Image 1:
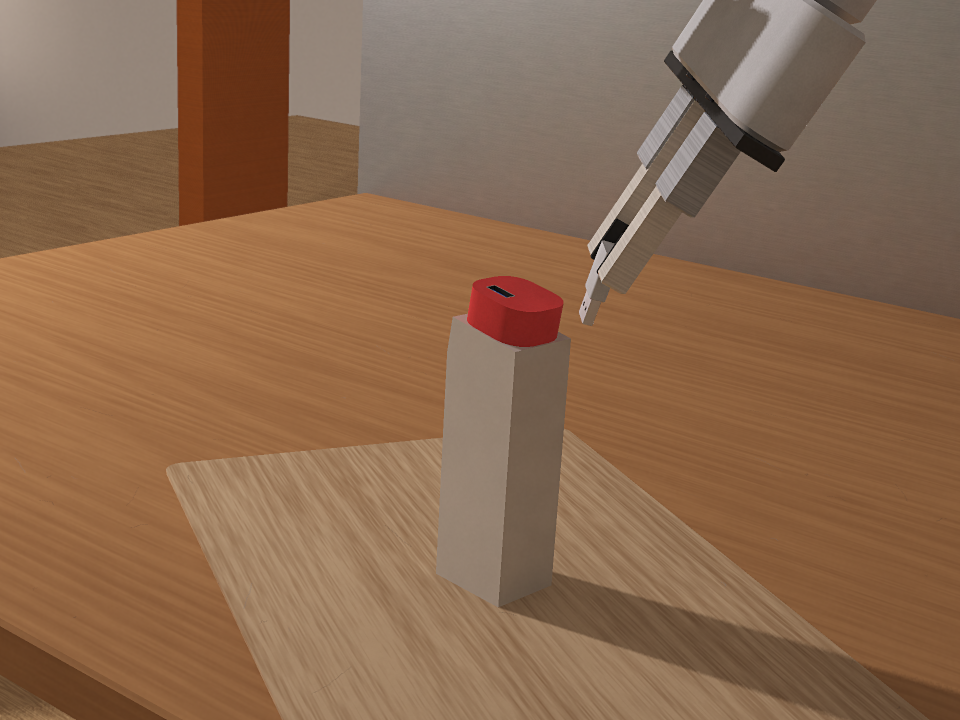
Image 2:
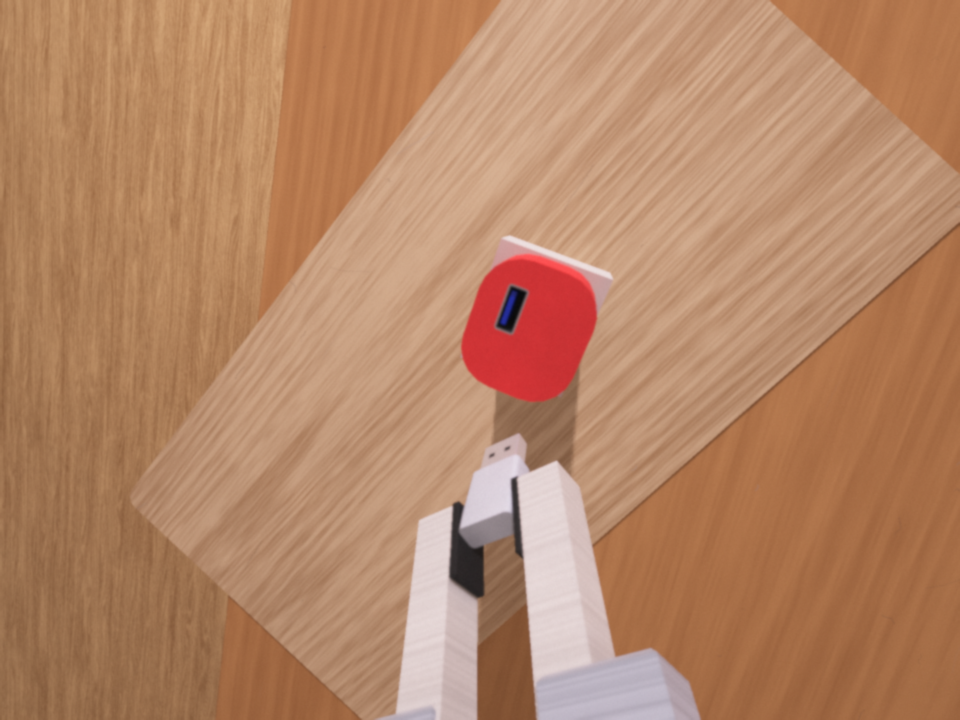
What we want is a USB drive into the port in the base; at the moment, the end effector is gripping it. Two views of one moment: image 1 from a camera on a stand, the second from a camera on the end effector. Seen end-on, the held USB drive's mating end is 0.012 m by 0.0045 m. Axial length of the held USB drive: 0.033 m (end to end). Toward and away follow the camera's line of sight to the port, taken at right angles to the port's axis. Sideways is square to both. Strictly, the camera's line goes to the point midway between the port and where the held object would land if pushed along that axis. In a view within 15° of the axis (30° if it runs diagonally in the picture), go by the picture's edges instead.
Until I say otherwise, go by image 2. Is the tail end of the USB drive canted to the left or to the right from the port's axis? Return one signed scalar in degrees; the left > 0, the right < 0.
-5
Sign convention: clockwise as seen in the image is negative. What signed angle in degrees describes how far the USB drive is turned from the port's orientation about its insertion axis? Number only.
-39
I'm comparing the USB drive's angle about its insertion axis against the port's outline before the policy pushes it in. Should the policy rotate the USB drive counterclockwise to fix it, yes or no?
Yes.
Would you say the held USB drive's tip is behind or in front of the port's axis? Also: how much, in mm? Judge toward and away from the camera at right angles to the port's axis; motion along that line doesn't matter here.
Behind, 38.3 mm
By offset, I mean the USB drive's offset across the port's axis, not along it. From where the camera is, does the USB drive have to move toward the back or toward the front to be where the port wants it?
front
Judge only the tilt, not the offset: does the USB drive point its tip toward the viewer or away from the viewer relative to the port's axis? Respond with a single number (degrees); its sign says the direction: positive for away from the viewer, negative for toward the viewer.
-7
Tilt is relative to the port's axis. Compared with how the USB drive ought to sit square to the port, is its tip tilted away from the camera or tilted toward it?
Toward it
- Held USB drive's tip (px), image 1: (585,319)
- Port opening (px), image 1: (500,291)
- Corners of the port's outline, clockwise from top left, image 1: (486,287), (494,285), (514,295), (506,297)
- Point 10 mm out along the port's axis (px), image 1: (504,270)
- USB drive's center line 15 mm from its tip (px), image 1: (597,287)
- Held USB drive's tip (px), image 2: (506,446)
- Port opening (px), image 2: (511,309)
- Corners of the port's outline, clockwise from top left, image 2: (510,285), (527,291), (511,333), (495,327)
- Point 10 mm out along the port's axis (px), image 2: (505,317)
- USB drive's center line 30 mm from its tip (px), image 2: (492,519)
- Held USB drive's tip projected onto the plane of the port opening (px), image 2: (506,445)
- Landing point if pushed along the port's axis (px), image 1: (585,320)
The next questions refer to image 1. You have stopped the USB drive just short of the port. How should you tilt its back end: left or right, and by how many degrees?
Left, 8°
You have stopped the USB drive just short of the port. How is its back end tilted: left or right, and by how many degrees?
Right, 8°
